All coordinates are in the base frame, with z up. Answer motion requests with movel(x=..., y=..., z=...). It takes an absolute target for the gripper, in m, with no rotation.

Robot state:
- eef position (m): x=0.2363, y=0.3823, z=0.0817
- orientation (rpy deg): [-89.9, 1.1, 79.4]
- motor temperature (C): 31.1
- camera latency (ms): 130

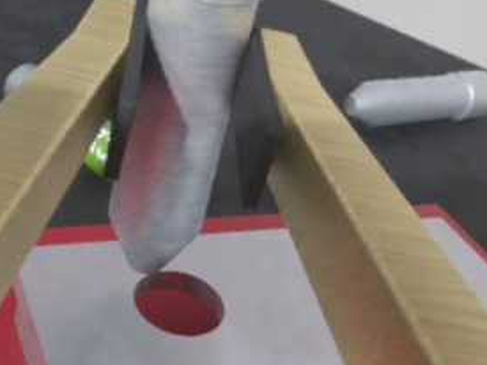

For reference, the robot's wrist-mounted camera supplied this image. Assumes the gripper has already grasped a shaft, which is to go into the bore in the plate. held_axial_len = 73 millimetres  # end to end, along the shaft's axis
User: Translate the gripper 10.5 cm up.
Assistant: movel(x=0.2363, y=0.3823, z=0.1867)

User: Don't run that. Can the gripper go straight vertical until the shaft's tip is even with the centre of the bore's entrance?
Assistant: movel(x=0.2363, y=0.3823, z=0.0745)

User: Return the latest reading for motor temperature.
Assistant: 31.1 C
